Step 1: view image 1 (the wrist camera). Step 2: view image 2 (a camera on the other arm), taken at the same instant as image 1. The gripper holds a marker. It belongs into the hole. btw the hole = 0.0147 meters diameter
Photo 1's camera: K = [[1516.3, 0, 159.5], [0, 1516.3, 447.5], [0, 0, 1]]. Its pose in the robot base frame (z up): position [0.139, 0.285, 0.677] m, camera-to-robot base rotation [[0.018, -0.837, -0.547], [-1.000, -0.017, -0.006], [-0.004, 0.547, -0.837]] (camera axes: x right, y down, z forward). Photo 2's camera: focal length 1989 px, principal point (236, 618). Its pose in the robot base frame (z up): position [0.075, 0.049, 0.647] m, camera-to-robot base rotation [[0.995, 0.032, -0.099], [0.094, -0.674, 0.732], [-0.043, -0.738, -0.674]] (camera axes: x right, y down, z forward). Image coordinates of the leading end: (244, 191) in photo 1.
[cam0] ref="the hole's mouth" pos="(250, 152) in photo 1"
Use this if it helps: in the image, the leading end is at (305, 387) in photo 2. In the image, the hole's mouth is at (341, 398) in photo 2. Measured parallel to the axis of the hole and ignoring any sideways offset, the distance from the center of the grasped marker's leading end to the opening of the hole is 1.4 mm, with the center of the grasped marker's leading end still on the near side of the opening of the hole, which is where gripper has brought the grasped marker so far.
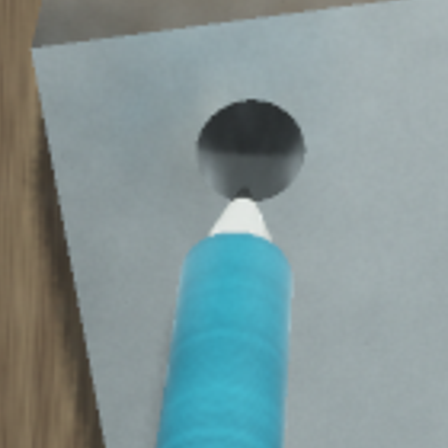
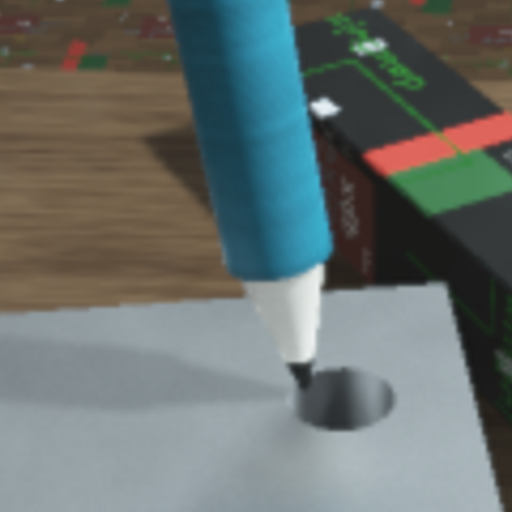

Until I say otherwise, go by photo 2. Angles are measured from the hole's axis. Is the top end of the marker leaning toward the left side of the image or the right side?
Left side

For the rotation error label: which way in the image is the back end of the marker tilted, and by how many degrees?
Left, 9°

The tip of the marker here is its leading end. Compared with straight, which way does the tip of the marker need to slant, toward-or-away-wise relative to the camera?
Away from the camera

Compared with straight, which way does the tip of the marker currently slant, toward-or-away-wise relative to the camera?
Toward the camera

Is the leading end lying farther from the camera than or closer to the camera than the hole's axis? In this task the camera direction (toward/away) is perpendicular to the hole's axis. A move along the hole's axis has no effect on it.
Farther

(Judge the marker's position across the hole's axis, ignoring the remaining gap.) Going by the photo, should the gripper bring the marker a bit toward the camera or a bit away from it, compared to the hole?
A bit toward the camera, 1.0 mm.

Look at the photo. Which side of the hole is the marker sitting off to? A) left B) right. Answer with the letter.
A

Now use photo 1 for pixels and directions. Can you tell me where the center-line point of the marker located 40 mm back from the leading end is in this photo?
(226, 378)

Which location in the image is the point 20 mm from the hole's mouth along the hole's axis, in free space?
(257, 213)

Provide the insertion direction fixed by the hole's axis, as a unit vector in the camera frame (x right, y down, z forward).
[0.00, -0.55, 0.84]

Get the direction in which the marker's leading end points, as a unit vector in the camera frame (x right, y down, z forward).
[0.09, -0.67, 0.74]

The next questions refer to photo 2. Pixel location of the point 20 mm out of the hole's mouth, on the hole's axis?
(340, 274)

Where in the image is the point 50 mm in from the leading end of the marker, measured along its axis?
(234, 39)

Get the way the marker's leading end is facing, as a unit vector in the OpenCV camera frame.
[0.19, 0.79, 0.58]

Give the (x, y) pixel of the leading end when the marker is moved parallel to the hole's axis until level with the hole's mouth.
(305, 395)

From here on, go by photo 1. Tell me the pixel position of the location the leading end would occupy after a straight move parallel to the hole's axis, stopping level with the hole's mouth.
(244, 186)

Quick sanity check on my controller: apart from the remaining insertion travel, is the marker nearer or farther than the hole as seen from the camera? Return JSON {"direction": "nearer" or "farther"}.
{"direction": "farther"}

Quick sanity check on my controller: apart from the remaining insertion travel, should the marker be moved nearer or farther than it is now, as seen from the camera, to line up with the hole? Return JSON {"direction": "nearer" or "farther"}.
{"direction": "nearer"}
